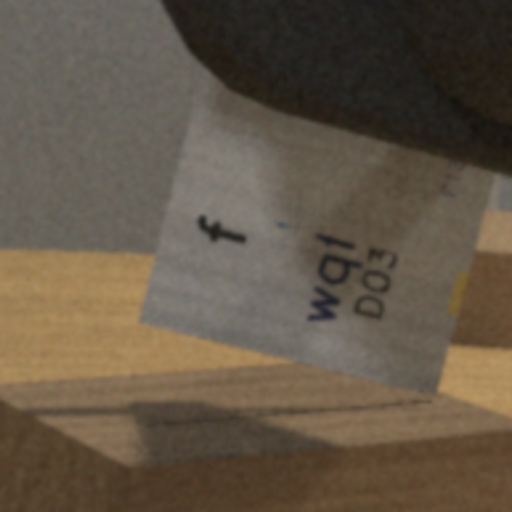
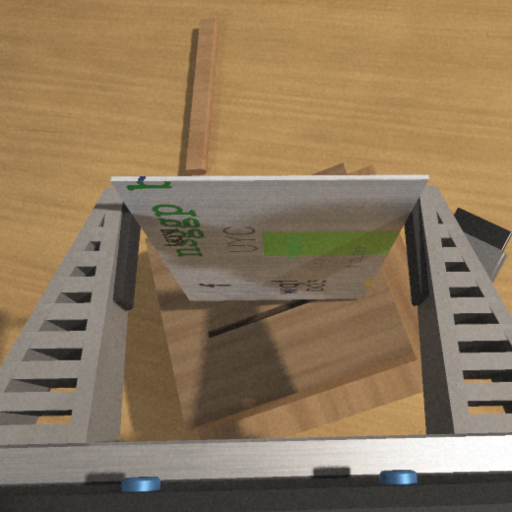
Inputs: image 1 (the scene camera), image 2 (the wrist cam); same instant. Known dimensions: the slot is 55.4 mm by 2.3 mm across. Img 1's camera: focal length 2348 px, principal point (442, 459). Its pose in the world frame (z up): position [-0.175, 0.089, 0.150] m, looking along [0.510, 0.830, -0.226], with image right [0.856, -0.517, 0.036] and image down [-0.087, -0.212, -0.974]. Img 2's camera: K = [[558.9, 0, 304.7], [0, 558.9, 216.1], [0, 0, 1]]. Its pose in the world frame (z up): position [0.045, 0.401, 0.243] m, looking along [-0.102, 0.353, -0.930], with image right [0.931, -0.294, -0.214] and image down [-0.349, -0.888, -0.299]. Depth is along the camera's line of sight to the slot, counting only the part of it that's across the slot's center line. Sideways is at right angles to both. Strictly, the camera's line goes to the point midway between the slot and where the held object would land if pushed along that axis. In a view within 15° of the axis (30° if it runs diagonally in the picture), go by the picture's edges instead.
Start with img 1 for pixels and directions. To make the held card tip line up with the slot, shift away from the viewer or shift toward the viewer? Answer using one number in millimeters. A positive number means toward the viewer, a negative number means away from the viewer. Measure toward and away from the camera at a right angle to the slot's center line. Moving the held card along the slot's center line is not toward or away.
1.3
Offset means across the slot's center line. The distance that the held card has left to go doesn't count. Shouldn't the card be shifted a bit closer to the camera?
Yes
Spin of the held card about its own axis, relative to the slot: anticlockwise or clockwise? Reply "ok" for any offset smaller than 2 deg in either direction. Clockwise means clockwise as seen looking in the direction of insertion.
clockwise
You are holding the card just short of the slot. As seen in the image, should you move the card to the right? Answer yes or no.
Yes
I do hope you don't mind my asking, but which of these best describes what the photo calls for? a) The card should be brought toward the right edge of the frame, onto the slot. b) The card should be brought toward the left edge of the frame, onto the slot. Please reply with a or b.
a
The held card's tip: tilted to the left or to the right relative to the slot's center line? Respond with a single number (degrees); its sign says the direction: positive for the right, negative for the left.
-13
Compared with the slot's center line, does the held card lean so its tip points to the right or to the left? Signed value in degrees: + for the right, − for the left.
-13
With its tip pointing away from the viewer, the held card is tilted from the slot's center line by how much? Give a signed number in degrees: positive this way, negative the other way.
-7
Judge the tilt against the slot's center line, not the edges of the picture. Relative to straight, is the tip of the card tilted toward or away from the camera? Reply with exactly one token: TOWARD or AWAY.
TOWARD
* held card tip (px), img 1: (289, 360)
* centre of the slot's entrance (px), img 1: (293, 413)
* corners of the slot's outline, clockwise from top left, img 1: (143, 424), (426, 400), (433, 402), (148, 427)
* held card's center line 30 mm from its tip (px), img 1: (334, 190)
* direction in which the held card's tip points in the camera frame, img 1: [-0.26, 0.96, 0.09]
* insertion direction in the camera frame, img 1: [-0.04, 0.97, 0.23]
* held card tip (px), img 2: (277, 298)
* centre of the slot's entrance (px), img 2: (285, 307)
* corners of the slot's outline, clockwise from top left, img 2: (207, 331), (364, 275), (366, 281), (209, 338)
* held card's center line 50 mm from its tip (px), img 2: (274, 246)
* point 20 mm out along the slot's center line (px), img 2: (269, 297)
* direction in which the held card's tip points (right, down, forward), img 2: [-0.03, 0.37, 0.93]
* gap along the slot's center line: 9.0 mm
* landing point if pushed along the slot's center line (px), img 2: (284, 302)
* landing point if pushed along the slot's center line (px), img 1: (288, 411)
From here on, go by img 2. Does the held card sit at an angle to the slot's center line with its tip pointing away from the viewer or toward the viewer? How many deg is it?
away, 10 deg
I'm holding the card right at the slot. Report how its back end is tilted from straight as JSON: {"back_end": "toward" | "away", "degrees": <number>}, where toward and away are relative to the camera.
{"back_end": "toward", "degrees": 10}
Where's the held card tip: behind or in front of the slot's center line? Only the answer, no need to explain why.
behind
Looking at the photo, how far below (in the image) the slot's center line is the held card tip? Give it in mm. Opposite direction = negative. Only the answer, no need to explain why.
-0.9
